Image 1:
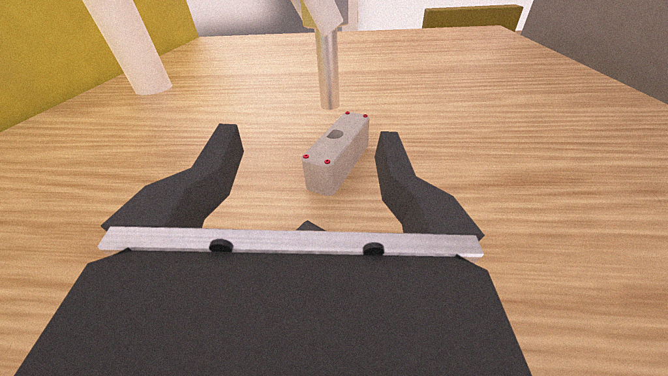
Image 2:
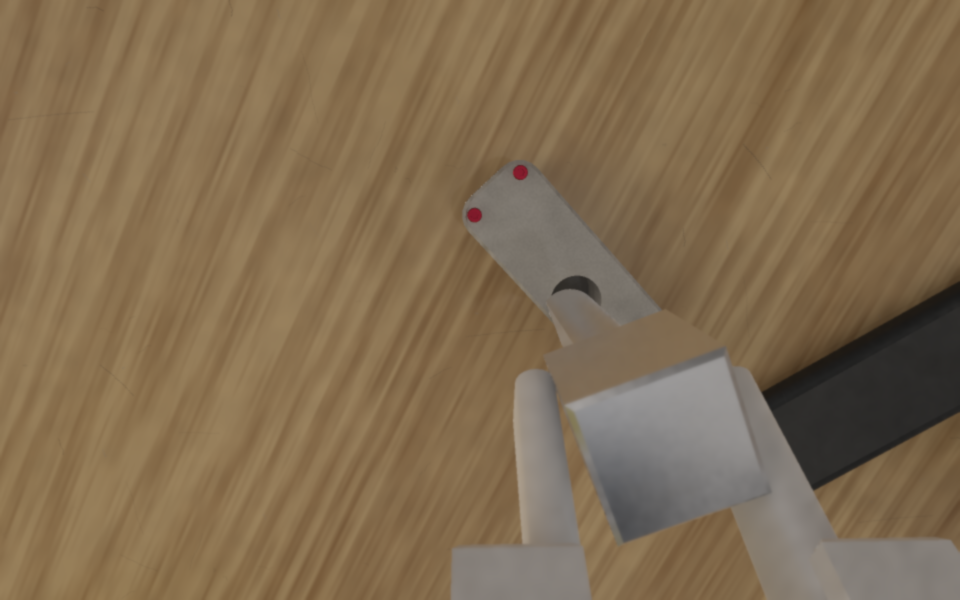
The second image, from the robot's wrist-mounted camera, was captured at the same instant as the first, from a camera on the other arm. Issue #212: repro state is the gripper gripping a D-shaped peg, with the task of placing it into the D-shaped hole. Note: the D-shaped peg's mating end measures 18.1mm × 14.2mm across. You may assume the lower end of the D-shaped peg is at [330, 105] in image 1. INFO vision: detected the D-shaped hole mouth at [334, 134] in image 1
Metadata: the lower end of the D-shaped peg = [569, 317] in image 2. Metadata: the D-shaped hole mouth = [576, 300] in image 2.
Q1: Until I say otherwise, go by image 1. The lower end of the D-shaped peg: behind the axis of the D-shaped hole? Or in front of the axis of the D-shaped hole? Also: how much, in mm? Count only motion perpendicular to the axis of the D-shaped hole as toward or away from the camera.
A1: 6.5 mm behind

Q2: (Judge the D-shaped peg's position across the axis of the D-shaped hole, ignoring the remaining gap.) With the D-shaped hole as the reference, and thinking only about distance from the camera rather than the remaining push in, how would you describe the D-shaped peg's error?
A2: Further from the camera than the target

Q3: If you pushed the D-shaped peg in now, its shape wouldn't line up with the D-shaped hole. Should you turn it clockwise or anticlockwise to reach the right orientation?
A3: Turn it anticlockwise.

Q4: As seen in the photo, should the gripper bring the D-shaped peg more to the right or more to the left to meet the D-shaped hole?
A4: It should bring it more to the right.
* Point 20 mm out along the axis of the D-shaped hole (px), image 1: [333, 115]
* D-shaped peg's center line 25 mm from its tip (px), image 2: [584, 337]
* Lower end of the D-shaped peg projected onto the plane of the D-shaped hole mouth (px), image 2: [556, 301]
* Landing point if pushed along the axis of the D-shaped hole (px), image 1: [331, 131]
